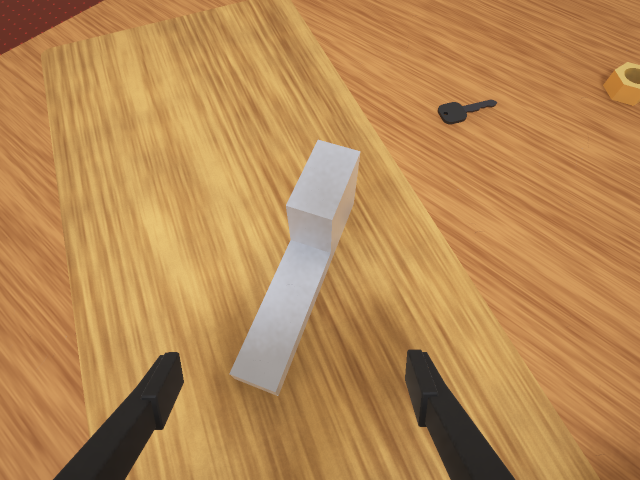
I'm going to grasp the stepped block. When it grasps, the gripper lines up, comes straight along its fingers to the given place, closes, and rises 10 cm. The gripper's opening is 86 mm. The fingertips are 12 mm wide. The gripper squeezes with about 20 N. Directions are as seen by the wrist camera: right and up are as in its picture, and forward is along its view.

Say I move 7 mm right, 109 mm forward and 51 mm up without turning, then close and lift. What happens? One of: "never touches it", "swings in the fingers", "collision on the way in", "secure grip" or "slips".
secure grip
